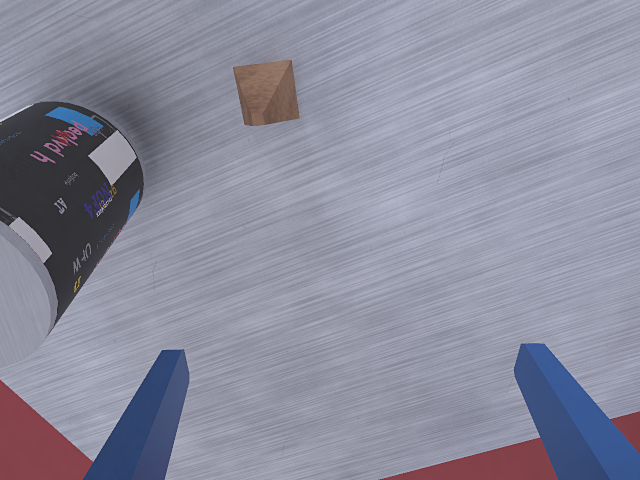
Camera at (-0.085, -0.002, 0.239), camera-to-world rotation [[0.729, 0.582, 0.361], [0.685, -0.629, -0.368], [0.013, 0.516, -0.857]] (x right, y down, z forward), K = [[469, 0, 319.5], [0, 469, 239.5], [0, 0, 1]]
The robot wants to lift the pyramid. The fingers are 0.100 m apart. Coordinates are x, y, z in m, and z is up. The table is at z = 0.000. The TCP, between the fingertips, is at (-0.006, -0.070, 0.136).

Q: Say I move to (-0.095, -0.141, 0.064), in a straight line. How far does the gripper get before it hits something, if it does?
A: About 0.057 m

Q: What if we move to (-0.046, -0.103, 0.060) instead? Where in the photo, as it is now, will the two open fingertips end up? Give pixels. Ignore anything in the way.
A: (106, 229) and (335, 225)

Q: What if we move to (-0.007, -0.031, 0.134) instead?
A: (266, 278) and (630, 272)

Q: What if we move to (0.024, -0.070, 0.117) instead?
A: (268, 363) and (545, 358)

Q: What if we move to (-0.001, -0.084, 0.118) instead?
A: (188, 353) and (473, 348)

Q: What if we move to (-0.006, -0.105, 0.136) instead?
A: (125, 418) and (428, 413)

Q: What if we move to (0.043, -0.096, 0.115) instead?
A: (263, 418) and (513, 413)

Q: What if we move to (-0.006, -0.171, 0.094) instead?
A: (79, 411) and (297, 407)
